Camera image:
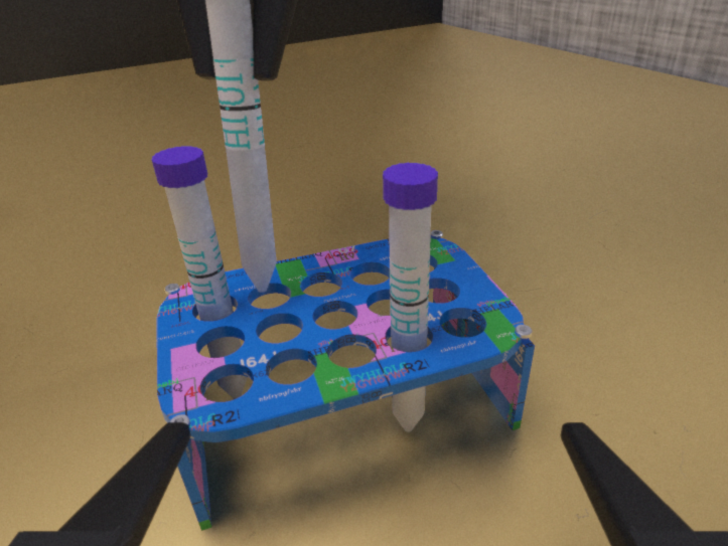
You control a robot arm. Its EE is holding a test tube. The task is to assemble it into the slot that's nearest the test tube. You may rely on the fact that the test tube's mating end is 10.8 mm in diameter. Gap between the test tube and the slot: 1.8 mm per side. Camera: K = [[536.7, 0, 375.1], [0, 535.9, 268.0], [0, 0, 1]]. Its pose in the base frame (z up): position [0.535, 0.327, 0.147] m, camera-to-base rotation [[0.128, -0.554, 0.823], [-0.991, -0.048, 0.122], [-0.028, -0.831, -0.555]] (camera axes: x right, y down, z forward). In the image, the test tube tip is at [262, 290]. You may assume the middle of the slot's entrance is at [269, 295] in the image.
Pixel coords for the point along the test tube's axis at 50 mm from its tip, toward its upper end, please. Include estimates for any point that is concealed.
[243, 132]

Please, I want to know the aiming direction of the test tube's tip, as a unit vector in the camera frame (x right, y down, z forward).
[0.01, 0.90, 0.44]

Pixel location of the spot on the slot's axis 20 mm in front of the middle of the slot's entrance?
[260, 243]

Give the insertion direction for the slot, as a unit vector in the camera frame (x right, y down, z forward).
[0.03, 0.83, 0.56]

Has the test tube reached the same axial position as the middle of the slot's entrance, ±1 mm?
no

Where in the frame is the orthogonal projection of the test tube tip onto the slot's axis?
[267, 282]

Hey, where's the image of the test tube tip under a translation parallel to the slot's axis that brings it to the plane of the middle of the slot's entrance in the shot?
[264, 303]

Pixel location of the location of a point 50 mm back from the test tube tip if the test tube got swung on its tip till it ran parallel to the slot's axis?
[235, 139]

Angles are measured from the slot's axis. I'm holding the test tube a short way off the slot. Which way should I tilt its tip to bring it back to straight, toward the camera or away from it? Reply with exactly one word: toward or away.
away

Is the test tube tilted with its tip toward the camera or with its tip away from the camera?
It's tilted 7° with its tip toward the camera.

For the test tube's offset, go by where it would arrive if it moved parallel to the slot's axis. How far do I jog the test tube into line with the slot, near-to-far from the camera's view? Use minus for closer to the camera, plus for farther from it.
+4.2 mm

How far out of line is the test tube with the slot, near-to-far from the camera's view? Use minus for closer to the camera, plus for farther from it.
-4.2 mm

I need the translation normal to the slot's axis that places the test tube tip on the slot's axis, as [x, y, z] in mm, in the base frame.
[4.6, -0.2, 0.0]

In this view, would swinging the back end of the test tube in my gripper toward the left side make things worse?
No

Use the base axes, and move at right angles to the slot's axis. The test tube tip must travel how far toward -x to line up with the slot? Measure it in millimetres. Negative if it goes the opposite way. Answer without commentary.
-4.6

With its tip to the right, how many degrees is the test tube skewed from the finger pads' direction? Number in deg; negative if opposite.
0

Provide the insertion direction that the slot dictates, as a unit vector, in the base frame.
[0.00, 0.00, -1.00]
